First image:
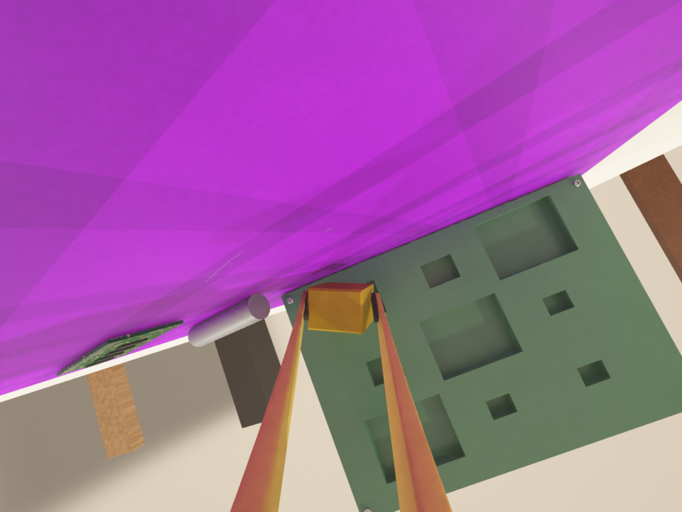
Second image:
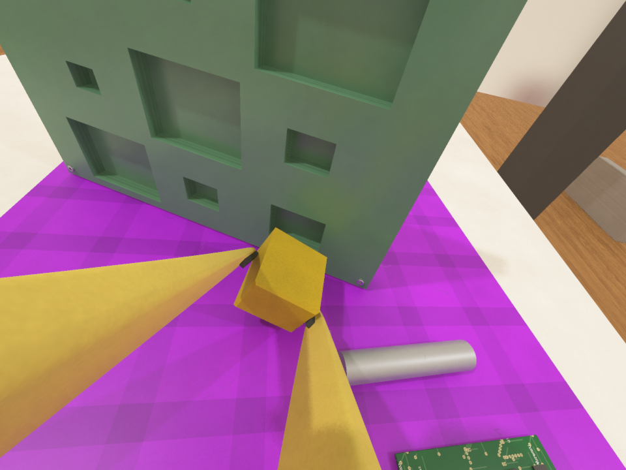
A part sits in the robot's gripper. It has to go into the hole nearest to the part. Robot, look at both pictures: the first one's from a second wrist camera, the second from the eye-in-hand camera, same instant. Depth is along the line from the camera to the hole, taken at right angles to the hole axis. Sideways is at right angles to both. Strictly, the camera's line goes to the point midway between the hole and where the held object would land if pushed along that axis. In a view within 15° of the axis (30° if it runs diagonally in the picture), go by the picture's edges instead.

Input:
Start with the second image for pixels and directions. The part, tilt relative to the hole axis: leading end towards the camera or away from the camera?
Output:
Away
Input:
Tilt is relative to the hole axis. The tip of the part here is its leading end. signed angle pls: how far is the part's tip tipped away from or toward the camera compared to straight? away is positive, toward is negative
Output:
+5°
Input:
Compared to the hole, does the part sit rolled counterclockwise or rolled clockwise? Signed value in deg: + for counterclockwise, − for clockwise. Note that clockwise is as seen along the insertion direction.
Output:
-23
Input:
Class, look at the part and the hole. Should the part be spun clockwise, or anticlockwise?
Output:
anticlockwise
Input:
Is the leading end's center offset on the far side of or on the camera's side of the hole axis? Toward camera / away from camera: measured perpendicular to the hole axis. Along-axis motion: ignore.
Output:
Far side
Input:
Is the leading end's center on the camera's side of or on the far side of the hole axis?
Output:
Far side
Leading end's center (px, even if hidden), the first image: [350, 300]
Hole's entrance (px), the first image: [358, 303]
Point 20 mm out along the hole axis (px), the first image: [357, 305]
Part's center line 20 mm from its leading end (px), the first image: [341, 305]
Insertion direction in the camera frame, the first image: [0.12, 0.11, 0.99]
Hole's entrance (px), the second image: [295, 230]
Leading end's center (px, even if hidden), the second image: [291, 253]
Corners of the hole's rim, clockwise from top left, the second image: [270, 204], [325, 224], [317, 254], [268, 235]
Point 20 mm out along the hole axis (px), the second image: [280, 253]
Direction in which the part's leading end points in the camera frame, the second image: [0.14, -0.65, 0.75]
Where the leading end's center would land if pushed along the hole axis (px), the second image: [300, 238]
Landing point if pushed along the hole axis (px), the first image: [351, 299]
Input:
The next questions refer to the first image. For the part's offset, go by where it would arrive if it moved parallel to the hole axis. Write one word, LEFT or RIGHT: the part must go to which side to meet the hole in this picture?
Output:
RIGHT
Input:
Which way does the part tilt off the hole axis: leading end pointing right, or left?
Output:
Right
